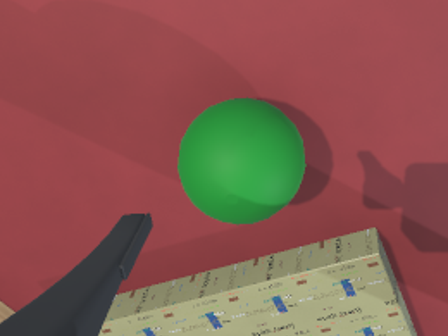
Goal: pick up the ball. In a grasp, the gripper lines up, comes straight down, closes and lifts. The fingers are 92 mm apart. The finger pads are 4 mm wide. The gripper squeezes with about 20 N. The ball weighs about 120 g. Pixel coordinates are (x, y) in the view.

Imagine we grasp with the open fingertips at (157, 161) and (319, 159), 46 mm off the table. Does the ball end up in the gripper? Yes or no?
Yes
